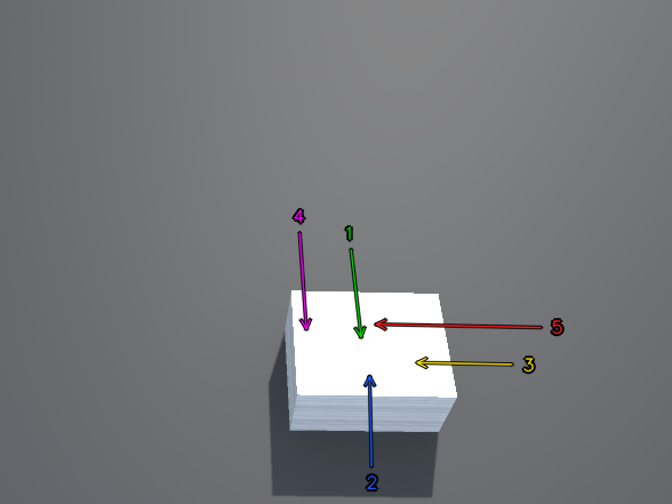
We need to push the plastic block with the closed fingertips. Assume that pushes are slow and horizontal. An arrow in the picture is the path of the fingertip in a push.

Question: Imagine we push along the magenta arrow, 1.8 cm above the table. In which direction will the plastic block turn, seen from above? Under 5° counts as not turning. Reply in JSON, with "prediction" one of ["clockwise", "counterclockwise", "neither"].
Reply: {"prediction": "counterclockwise"}
